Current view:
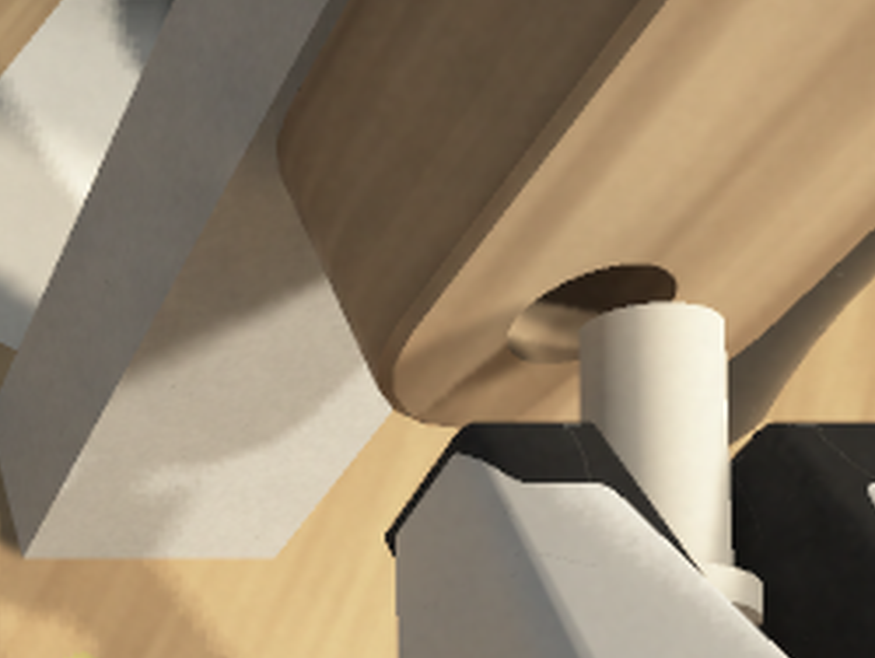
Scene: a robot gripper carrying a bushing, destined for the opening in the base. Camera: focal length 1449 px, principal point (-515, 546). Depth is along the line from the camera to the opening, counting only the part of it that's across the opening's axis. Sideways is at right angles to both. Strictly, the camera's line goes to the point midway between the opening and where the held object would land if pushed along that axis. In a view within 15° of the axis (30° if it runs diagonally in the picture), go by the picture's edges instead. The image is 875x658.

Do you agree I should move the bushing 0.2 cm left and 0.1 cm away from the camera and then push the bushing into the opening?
Not yet. Tilt the bushing's rear end 21° right and 5° towards the camera, pivoting on its leading end. Then make that move, and slide it straight in.
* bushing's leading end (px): (649, 328)
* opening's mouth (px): (590, 315)
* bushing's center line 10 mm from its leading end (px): (652, 481)
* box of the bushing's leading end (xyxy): [578, 302, 724, 353]
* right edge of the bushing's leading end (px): (723, 318)
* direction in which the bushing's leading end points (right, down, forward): [0.19, -0.95, 0.26]
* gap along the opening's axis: 0.3 cm
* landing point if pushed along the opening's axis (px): (624, 288)
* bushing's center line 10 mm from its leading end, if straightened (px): (729, 457)
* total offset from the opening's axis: 0.3 cm
